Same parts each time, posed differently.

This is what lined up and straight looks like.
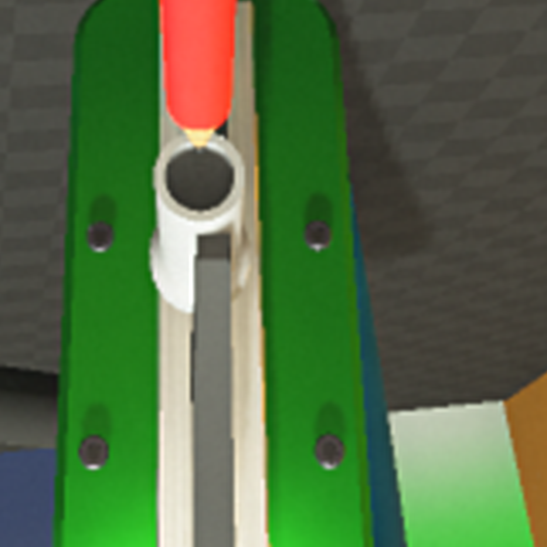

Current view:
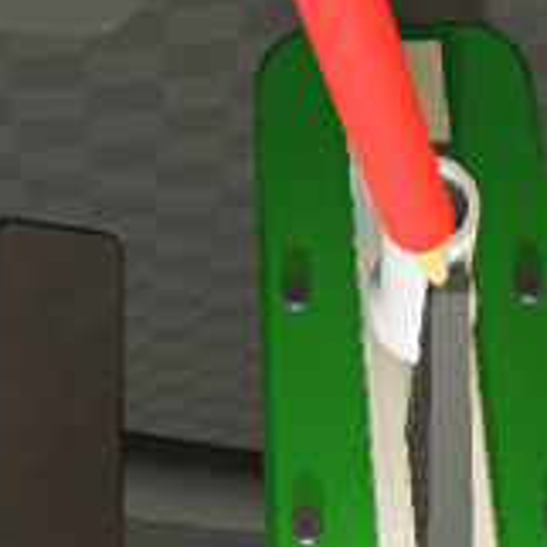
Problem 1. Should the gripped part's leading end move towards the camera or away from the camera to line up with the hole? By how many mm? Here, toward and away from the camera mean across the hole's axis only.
away, 10.1 mm

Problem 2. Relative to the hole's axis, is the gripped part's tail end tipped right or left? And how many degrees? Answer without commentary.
left, 11°

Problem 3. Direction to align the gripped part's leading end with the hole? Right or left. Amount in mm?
left, 2.4 mm
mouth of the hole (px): (430, 202)

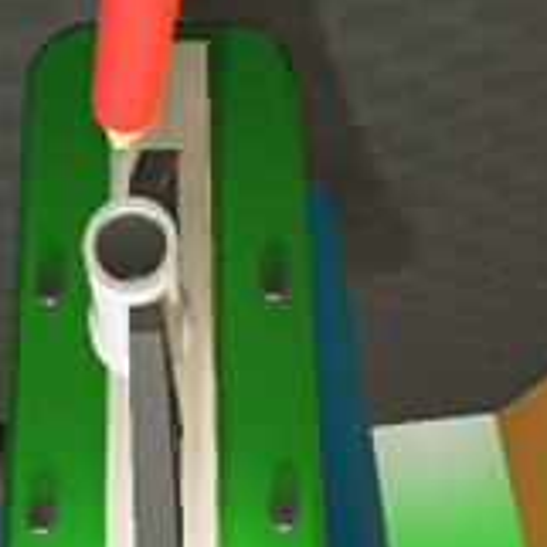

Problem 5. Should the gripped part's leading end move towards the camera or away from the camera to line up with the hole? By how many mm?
towards, 8.5 mm

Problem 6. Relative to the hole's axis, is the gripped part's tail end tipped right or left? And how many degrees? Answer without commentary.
right, 5°
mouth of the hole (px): (130, 244)

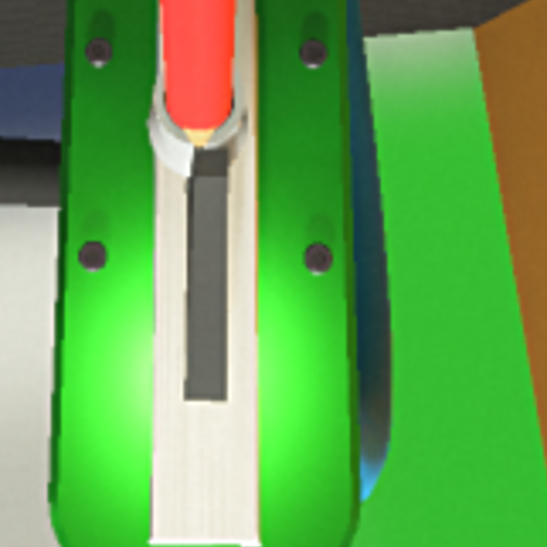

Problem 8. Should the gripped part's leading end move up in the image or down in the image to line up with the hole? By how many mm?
up, 6.2 mm

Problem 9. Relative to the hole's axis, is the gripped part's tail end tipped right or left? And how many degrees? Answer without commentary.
0°

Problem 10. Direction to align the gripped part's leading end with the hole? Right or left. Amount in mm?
0.0 mm
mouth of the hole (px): (199, 97)

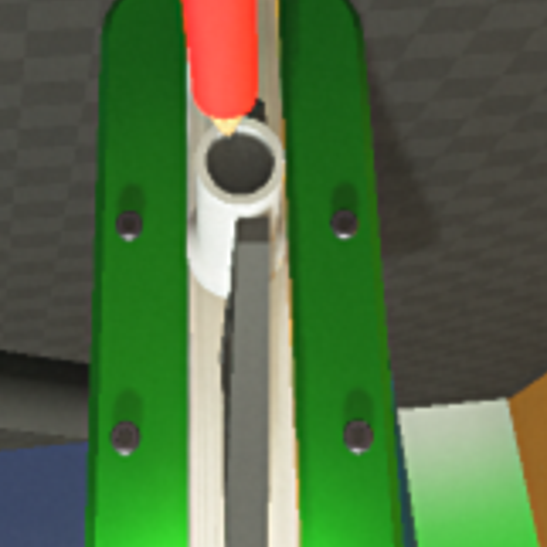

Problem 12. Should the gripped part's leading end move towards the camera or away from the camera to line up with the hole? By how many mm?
away, 1.1 mm

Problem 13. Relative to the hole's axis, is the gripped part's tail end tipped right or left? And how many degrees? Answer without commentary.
left, 2°

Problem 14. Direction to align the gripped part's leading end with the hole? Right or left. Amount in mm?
right, 1.6 mm
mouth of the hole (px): (240, 160)

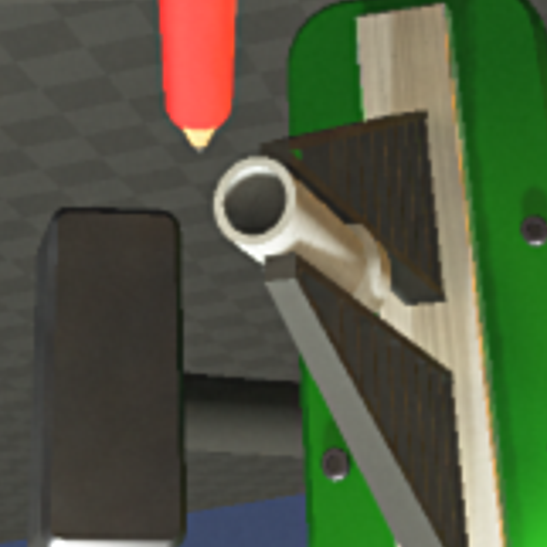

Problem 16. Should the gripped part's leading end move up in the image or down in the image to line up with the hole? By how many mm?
down, 0.2 mm

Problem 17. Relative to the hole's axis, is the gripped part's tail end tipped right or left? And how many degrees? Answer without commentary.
right, 21°

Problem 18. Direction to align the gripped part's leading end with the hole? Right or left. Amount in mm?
left, 0.5 mm
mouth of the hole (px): (254, 201)

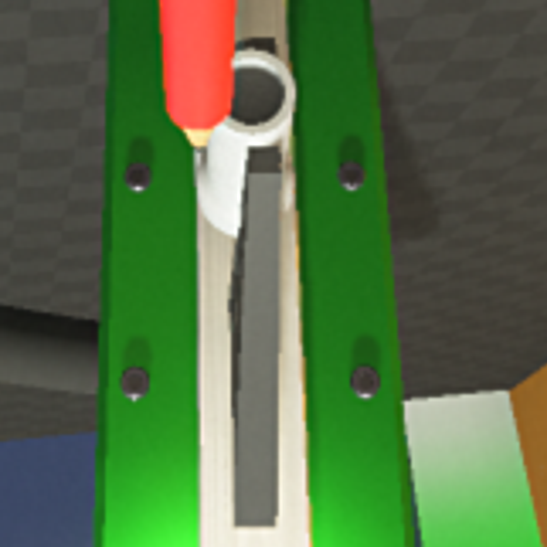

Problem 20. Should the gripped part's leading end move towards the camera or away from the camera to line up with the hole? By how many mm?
away, 10.6 mm

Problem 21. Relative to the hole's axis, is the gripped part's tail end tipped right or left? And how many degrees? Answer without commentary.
0°

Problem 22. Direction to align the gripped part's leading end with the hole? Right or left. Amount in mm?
right, 6.0 mm
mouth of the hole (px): (251, 91)
